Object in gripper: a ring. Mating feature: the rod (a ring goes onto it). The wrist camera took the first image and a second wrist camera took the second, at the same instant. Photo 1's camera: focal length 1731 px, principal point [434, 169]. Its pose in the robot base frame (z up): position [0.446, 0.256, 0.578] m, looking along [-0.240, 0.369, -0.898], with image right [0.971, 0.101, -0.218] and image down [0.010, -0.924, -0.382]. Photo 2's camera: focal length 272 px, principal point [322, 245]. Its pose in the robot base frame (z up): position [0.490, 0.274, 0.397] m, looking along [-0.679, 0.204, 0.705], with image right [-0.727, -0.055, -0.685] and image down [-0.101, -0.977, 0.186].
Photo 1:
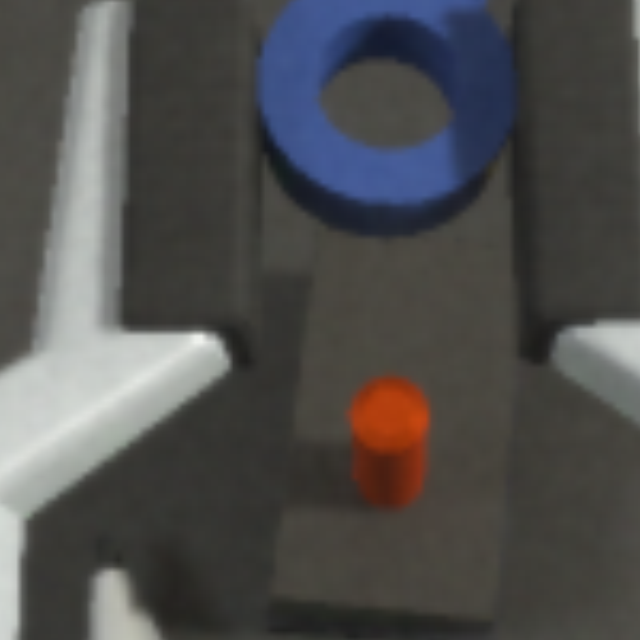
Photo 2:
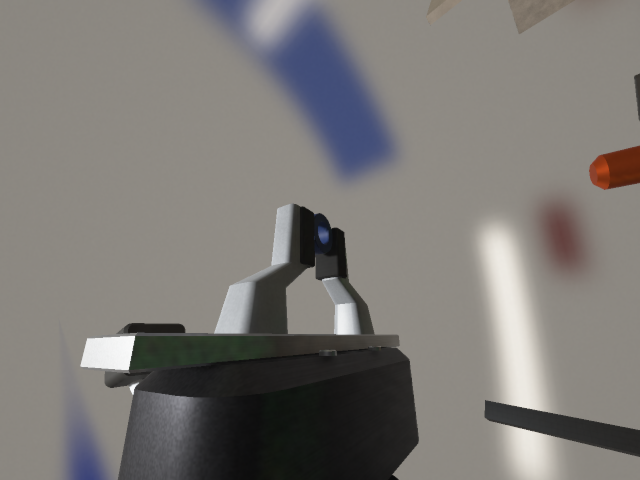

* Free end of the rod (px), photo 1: [389, 410]
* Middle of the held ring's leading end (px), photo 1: [381, 124]
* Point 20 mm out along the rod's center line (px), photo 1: [388, 362]
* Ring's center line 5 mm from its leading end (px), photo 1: [386, 94]
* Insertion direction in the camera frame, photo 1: [-0.02, 0.37, 0.93]
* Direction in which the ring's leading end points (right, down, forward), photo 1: [-0.09, 0.36, 0.93]
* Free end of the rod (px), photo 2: [593, 174]
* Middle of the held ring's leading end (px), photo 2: [323, 233]
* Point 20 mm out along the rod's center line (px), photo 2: [499, 194]
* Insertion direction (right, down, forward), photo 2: [0.84, -0.16, -0.52]
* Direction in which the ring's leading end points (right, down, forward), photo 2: [0.87, -0.14, -0.46]
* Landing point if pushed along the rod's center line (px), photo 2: [593, 175]
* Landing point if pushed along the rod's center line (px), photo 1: [387, 410]
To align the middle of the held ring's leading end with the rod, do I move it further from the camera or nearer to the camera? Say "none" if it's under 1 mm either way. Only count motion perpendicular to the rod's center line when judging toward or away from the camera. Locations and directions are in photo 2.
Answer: none
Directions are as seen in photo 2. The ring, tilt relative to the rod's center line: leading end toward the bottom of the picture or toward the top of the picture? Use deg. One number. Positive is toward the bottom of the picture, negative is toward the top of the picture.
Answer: 1.3
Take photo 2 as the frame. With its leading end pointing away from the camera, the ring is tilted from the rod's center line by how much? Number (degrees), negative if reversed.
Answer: 3.8
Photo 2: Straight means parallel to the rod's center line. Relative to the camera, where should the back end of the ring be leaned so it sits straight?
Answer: Away from the camera
